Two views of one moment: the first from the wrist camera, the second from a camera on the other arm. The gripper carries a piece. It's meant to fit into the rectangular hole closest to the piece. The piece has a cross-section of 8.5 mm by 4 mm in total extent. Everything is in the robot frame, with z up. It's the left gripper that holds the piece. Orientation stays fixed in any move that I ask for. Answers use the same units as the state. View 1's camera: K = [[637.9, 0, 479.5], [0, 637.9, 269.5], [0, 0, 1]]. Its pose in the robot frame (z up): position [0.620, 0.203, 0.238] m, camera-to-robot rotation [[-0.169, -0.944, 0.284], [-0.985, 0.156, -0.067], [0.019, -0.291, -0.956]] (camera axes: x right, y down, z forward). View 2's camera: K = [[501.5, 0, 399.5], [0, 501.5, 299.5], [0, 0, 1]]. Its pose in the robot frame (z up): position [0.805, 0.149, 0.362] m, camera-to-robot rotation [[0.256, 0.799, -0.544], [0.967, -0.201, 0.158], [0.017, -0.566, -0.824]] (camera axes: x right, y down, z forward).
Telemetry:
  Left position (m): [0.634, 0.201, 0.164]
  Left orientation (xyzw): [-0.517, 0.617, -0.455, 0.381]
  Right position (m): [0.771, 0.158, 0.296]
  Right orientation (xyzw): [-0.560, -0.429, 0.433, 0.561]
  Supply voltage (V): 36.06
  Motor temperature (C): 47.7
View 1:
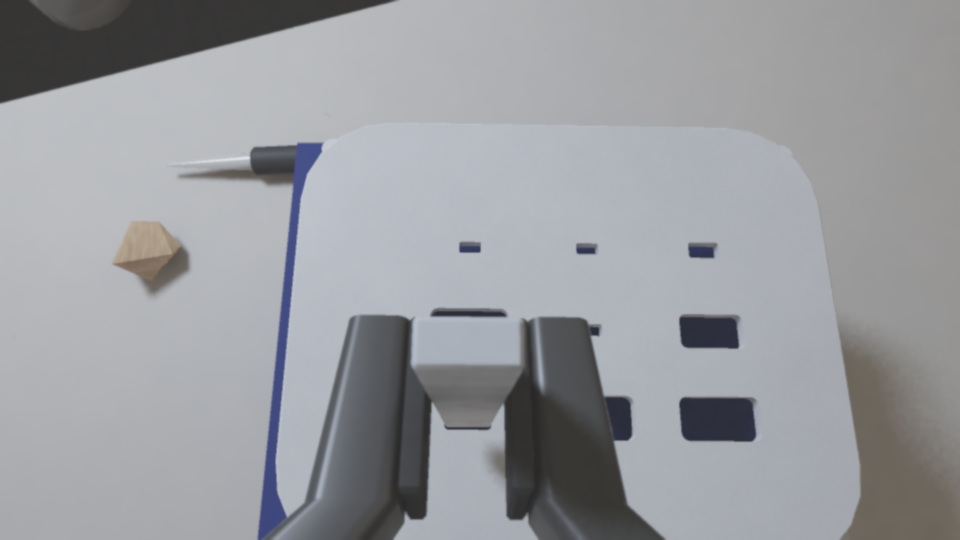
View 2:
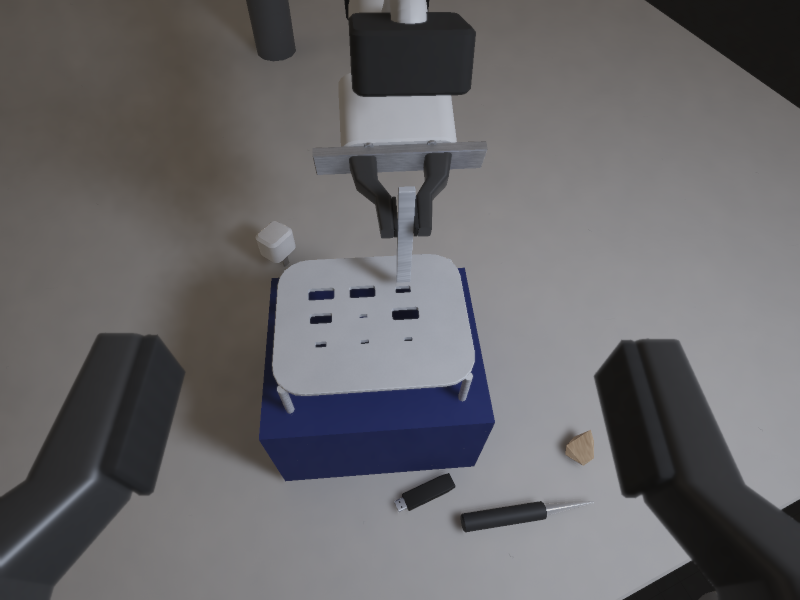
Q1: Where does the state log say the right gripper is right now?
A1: [0.771, 0.158, 0.296]
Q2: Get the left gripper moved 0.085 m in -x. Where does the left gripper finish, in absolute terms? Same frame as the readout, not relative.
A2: [0.549, 0.201, 0.164]
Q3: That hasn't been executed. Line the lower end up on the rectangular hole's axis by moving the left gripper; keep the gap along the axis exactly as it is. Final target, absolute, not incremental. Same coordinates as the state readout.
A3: [0.634, 0.201, 0.164]
